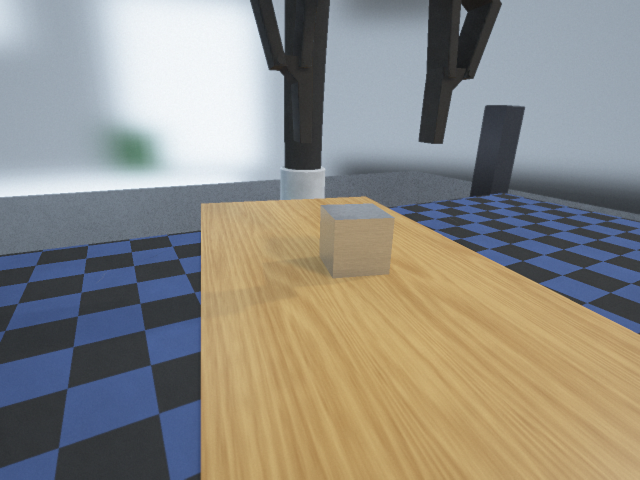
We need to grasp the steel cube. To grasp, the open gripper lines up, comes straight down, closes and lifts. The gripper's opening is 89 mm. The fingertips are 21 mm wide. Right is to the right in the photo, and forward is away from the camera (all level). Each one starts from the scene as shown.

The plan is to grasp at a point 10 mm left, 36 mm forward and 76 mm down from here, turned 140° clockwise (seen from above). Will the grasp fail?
Yes

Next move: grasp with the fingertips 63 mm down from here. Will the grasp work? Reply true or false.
true

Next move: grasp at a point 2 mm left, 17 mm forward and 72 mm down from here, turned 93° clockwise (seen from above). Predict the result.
It's held firmly, and lifts cleanly.

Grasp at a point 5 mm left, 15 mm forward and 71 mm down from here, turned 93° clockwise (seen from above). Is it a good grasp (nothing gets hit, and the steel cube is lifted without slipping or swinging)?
Yes

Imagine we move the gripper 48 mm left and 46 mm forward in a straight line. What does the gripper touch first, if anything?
Nothing

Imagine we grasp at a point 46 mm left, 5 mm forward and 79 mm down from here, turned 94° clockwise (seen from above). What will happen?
The fingers miss it, and close on air.

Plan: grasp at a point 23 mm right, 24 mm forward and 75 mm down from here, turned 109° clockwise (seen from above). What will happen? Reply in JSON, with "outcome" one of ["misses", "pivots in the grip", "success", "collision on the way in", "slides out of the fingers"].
{"outcome": "slides out of the fingers"}

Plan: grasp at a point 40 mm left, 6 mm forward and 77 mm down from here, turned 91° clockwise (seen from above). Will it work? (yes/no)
no

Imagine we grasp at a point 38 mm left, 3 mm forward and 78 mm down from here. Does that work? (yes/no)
no
